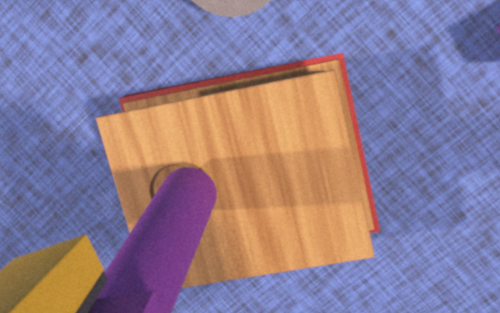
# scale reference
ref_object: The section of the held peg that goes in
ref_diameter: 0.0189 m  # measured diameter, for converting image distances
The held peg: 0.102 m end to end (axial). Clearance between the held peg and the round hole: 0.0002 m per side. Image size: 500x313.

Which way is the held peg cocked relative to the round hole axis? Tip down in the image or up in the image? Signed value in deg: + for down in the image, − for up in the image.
-3

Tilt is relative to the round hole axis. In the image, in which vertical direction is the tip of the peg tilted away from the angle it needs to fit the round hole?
Up

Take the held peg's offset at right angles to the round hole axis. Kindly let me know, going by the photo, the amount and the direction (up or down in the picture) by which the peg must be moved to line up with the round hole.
Down, 2.2 mm

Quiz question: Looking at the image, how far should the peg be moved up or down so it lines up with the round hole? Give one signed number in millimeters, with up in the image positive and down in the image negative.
-2.2 mm

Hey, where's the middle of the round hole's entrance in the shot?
[178, 192]

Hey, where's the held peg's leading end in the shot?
[190, 190]

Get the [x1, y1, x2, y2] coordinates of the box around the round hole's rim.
[152, 166, 205, 217]

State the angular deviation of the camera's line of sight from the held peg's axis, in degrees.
26°

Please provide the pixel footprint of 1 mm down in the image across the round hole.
2.7

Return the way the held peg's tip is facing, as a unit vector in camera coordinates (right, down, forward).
[0.00, -0.26, 0.96]

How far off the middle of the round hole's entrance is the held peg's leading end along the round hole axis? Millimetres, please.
4.1 mm

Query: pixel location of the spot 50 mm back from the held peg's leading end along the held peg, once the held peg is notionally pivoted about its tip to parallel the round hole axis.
[135, 257]

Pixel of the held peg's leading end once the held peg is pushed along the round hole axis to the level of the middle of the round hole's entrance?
[193, 186]
